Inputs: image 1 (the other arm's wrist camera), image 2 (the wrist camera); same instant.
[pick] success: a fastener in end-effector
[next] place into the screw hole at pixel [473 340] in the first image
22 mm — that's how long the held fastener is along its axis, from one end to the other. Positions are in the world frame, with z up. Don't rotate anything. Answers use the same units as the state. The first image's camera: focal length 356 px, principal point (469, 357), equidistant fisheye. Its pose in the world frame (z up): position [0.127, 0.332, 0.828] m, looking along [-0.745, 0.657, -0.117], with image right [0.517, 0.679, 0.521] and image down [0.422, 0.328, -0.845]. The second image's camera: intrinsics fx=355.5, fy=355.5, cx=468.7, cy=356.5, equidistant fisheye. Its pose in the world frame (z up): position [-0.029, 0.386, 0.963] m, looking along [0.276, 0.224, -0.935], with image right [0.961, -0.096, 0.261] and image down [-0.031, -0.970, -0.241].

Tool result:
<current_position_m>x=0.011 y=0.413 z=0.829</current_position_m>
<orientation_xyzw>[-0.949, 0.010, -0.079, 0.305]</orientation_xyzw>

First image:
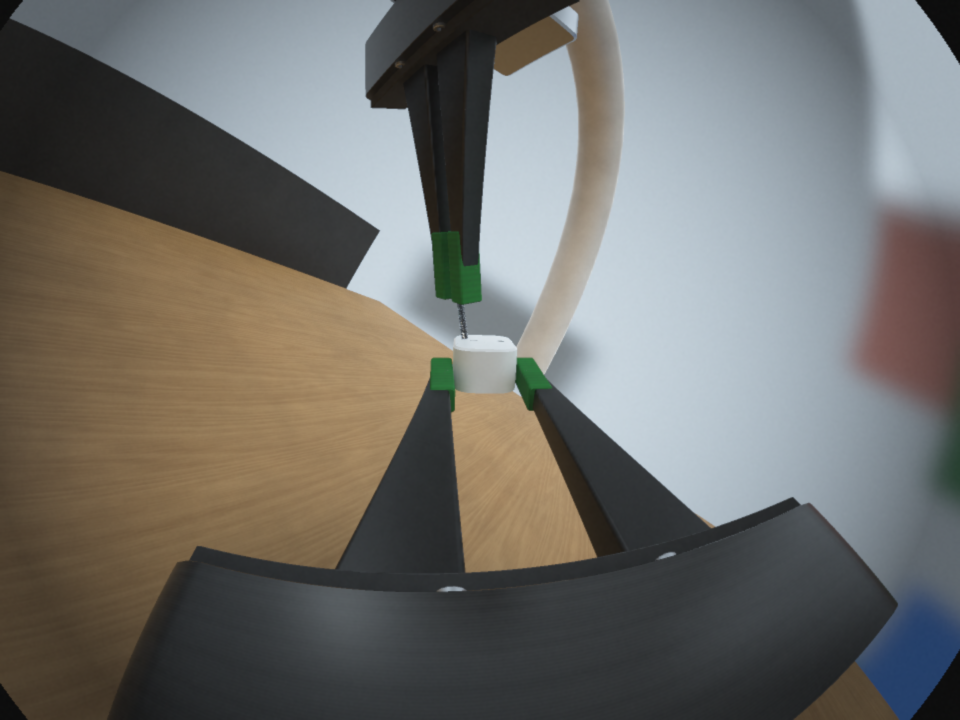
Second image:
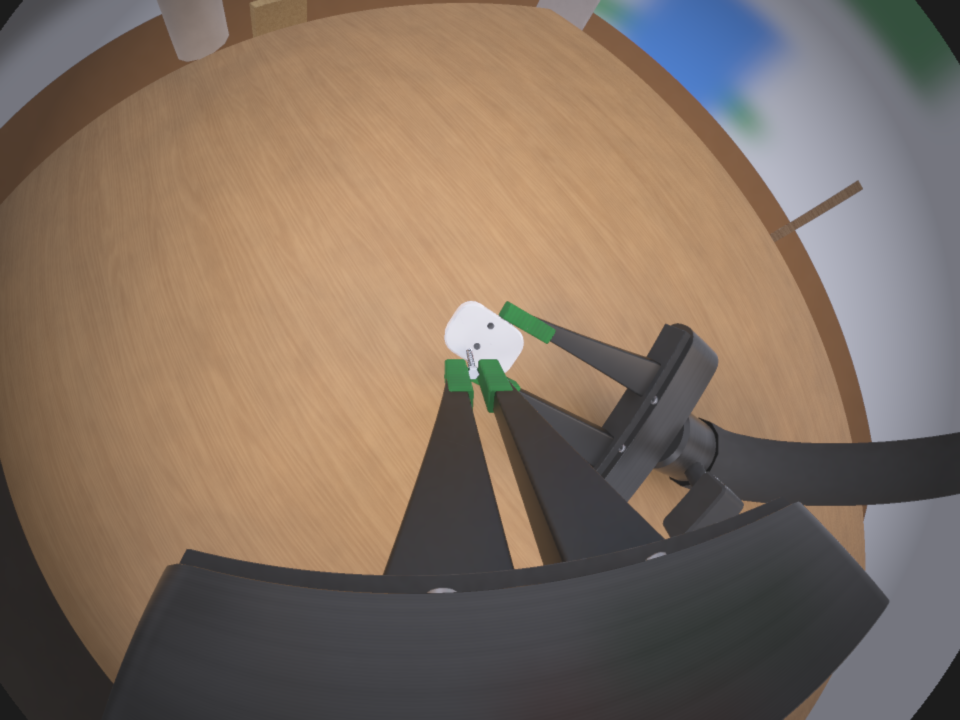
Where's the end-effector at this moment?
x=0.011 y=0.413 z=0.829
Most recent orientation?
[-0.949, 0.010, -0.079, 0.305]
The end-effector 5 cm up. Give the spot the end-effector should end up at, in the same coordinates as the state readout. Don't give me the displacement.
x=0.011 y=0.413 z=0.879
